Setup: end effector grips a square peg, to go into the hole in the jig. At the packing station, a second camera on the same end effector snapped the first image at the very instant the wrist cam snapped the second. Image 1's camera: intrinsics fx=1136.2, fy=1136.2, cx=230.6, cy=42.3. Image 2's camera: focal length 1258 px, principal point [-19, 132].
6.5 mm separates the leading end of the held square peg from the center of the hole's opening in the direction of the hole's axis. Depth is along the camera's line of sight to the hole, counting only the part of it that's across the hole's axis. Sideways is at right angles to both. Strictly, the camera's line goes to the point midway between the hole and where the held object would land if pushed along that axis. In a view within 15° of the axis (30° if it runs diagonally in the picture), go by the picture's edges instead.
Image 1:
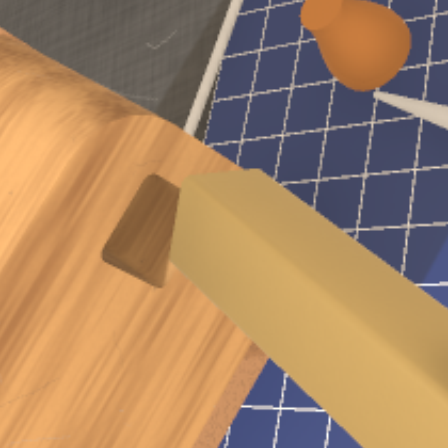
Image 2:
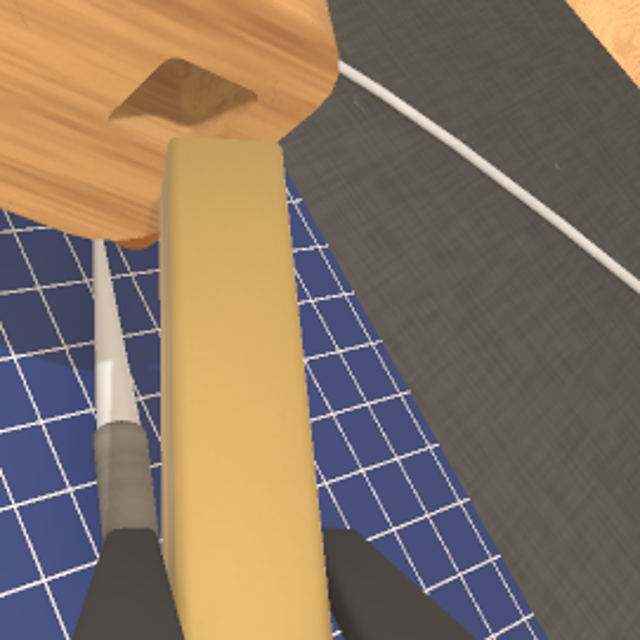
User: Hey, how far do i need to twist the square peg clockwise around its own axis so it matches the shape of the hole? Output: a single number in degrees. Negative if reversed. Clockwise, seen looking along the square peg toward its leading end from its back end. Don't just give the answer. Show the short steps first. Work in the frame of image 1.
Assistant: Across its leading end, its midline runs from [207, 253] to [221, 173]
Matched to the hole, that would run from [189, 250] to [239, 177]
So it's rolled about 31° counterclockwise
Answer: 31
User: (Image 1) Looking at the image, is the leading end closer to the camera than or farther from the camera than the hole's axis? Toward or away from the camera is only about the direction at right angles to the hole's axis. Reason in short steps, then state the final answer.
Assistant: Image 1: leading end at [214, 214], hole at [156, 231]
Image 2: leading end at [218, 174], hole at [182, 108]
Let g be the gap along the axis, d the offset away from image 1's camera, and s the offset downward in image 1
s ≈ -6.6 mm
In image 1 it looks 5.5 mm out along the axis: 0.66 g + 0.75 d + 0.02 s = 5.5
In image 2 it looks 3.5 mm across the axis (right is positive): -0.7 d - 0.71 s = 3.5
Solving: g = 6.6 mm, d = 1.7 mm
Answer: Farther
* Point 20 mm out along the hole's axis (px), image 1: [239, 288]
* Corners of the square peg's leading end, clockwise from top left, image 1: [183, 177], [258, 170], [243, 248], [169, 259]
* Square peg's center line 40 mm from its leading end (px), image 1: [394, 366]
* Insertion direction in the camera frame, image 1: [-0.60, -0.24, 0.76]
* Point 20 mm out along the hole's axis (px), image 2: [198, 236]
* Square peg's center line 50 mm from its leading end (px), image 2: [238, 544]
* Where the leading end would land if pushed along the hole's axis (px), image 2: [213, 134]
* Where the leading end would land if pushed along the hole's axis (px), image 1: [188, 198]
